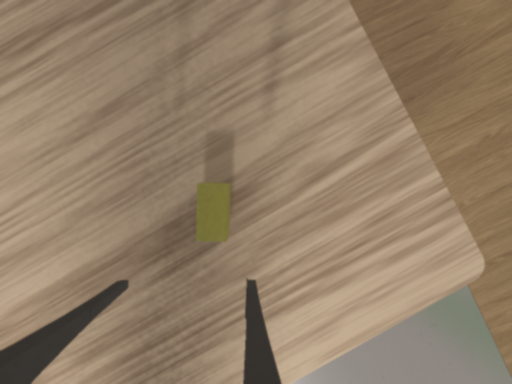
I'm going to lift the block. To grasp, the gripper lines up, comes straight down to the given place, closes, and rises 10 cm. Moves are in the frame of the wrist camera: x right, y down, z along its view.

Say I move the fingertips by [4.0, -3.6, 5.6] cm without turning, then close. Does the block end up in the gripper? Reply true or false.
false

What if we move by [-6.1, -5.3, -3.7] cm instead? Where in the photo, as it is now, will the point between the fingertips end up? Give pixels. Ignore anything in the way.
[0, 177]

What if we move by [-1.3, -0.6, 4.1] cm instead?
[184, 252]
